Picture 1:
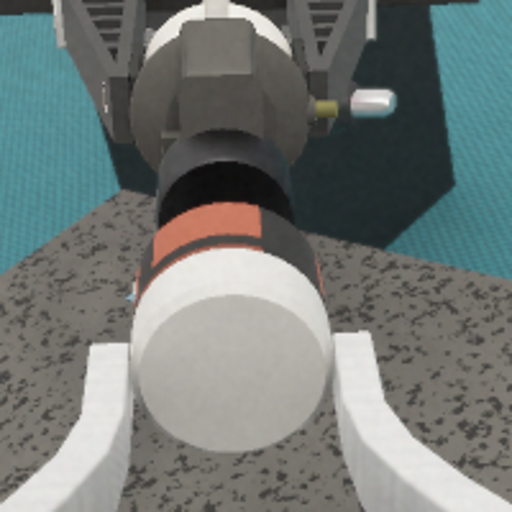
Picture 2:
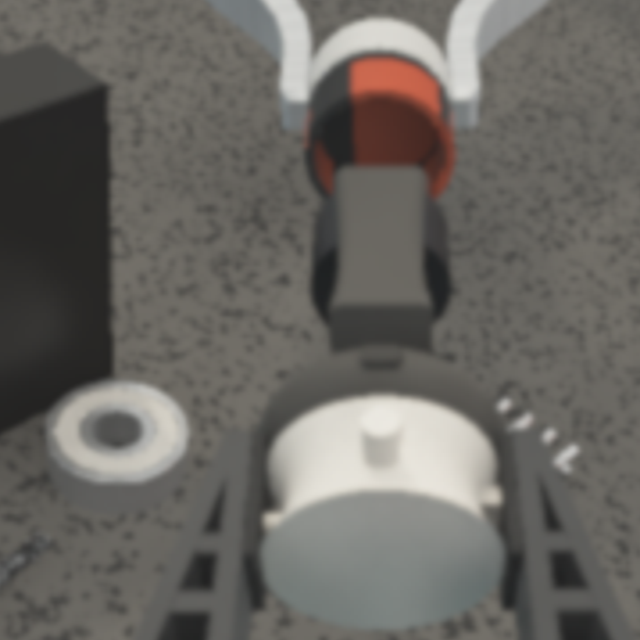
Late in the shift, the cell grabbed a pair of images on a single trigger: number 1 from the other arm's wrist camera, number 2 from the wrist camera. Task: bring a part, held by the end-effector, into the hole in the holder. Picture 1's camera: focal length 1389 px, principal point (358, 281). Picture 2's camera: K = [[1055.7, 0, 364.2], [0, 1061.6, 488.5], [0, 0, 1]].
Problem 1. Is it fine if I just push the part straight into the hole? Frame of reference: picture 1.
Yes. It's lined up and straight, so push it straight in.
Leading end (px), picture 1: (225, 222)
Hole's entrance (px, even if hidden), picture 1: (229, 285)
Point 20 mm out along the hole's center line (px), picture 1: (226, 224)
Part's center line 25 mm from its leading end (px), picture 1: (223, 158)
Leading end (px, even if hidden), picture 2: (380, 231)
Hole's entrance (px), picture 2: (379, 159)
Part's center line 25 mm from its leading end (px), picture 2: (381, 338)
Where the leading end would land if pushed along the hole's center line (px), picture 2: (380, 158)
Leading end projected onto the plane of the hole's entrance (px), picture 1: (228, 284)
